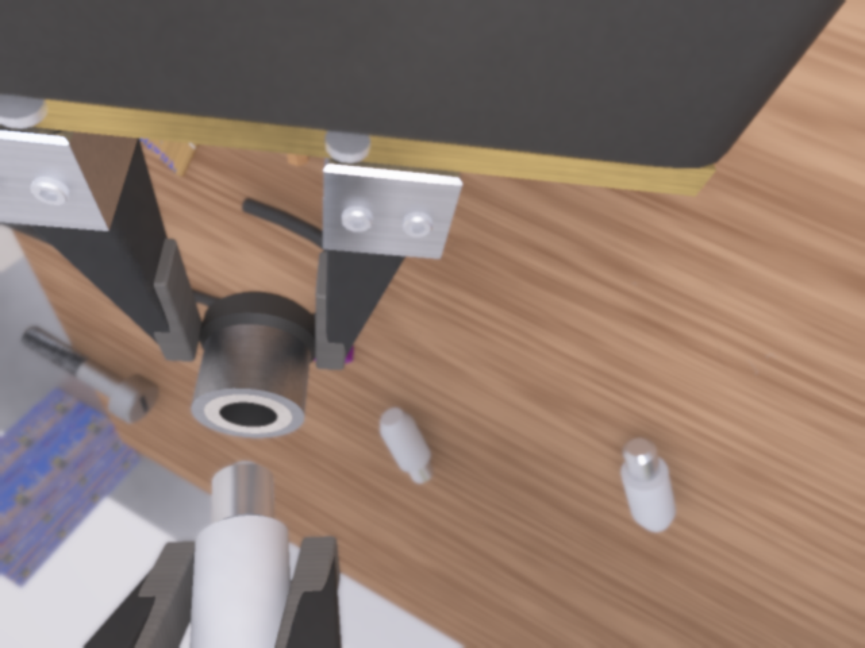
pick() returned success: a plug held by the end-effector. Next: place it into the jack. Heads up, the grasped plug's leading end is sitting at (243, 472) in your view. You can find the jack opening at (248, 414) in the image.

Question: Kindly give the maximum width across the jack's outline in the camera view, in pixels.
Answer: 59 px

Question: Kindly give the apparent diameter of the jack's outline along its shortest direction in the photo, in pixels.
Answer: 25 px

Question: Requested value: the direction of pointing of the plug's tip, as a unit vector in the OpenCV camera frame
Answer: [-0.21, -0.70, 0.68]

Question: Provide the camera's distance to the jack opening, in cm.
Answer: 13.6 cm

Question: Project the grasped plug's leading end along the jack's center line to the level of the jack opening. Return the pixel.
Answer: (251, 420)

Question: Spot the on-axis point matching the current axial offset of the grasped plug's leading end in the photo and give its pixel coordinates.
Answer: (240, 467)

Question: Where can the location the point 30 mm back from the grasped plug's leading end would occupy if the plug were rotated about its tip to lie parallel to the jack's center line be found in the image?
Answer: (217, 639)

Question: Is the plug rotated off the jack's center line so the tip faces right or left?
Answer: Left

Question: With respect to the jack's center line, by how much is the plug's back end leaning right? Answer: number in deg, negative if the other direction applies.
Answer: 7

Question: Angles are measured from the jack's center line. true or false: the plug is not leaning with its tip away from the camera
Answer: false

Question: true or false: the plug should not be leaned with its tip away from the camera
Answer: true

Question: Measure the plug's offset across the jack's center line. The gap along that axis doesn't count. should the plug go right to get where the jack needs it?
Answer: no

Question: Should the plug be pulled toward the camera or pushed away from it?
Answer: pulled

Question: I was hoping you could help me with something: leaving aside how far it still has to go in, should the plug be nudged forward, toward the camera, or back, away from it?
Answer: forward

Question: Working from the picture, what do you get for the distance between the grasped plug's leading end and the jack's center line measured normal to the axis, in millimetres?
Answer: 2.5 mm
